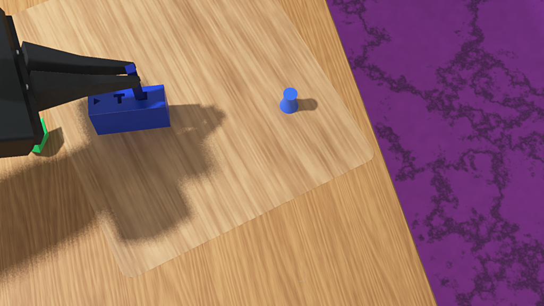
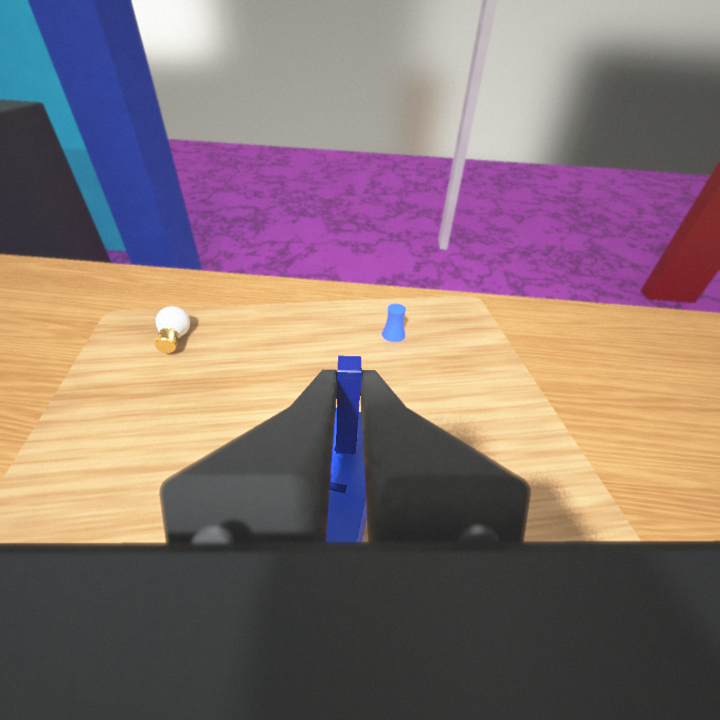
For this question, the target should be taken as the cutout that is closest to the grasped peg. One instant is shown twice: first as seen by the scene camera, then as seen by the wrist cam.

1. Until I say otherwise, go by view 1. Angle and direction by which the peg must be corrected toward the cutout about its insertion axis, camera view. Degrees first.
13° clockwise

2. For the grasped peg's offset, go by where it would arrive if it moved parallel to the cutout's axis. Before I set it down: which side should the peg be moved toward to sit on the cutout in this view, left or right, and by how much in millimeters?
Right, 3 millimeters

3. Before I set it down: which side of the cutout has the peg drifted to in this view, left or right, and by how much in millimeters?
Left, 3 millimeters

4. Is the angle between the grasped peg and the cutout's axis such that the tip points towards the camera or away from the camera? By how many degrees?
away, 1°

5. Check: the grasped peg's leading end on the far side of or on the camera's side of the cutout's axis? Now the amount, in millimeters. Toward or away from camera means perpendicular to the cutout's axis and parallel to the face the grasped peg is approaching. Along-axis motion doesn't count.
0 mm
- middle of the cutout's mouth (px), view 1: x=142, y=96
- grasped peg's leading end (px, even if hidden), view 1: x=139, y=95
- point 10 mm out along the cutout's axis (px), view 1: x=140, y=90
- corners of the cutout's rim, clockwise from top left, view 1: x=137, y=92, x=146, y=91, x=147, y=99, x=138, y=100
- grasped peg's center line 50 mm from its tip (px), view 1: x=130, y=69
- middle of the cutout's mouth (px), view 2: x=345, y=444
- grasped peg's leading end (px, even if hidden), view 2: x=345, y=445
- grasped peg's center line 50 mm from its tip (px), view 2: x=349, y=365
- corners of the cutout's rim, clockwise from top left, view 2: x=338, y=434, x=357, y=438, x=353, y=454, x=333, y=450
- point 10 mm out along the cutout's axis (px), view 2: x=346, y=431
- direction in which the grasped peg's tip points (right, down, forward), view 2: [-0.05, 0.74, 0.67]
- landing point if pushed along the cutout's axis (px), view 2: x=345, y=449
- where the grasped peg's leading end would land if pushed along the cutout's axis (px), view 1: x=139, y=96
